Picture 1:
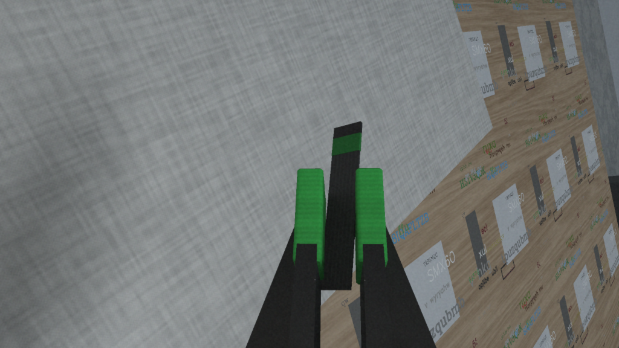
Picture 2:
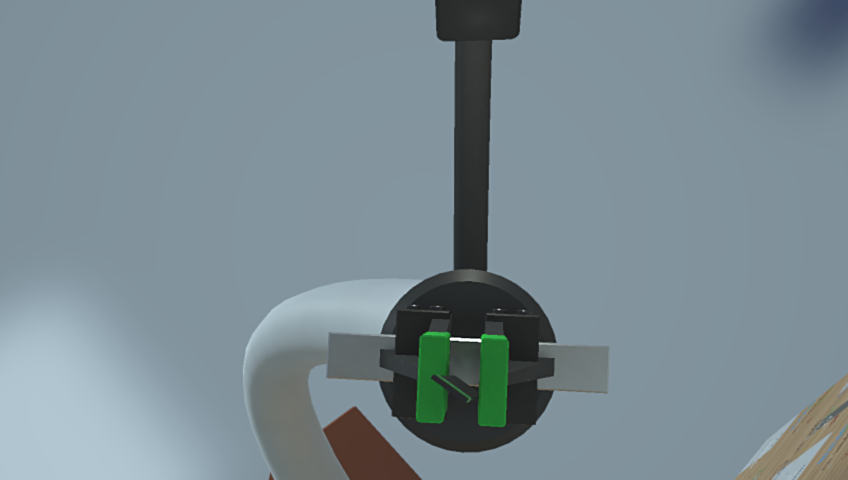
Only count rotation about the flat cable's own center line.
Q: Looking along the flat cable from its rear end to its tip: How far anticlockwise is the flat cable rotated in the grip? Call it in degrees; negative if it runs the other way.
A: 32

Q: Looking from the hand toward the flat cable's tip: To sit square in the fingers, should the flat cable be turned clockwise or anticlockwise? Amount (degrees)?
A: Clockwise, 32°

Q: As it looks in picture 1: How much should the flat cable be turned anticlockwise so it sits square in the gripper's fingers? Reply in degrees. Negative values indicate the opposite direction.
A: -32
